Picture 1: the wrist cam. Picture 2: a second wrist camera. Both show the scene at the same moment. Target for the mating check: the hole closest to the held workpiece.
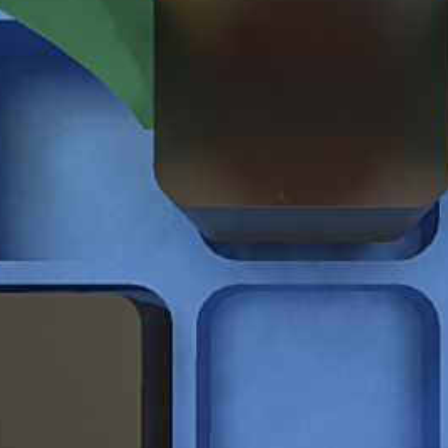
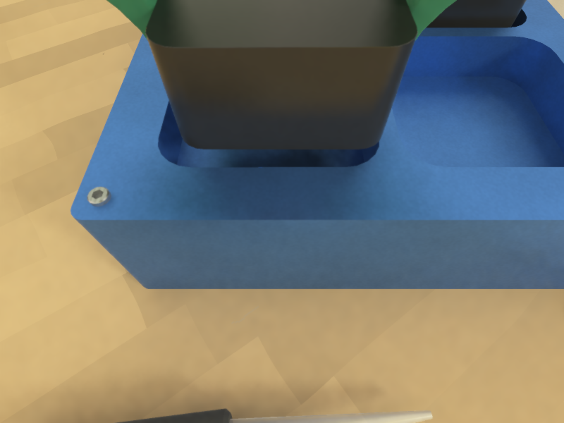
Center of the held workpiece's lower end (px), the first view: (303, 132)
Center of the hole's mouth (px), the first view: (318, 139)
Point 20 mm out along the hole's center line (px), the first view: (321, 84)
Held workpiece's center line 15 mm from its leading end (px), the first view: (303, 90)
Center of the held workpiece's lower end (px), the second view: (281, 83)
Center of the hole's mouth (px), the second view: (270, 91)
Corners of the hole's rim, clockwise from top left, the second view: (186, 36), (356, 36), (385, 167), (150, 167)
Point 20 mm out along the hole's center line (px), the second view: (267, 14)
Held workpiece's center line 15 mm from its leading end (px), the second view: (281, 25)
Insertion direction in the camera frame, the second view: [0.00, 0.54, 0.84]
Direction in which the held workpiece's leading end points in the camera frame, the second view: [0.00, 0.54, 0.84]
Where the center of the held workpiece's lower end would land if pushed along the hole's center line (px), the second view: (281, 91)
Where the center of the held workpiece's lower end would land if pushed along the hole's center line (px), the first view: (303, 138)

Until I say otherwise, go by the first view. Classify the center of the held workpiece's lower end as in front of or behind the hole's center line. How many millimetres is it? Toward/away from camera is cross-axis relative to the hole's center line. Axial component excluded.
0.2 mm behind

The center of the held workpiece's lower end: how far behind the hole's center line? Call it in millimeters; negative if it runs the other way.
0.2

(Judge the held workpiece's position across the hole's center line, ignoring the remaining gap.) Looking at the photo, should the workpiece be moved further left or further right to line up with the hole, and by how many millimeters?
Further right, 3.2 mm

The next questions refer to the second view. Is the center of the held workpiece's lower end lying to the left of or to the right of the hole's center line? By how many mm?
3.1 mm right

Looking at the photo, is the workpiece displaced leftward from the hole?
No

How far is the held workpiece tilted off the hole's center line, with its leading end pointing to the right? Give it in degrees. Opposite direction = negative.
0
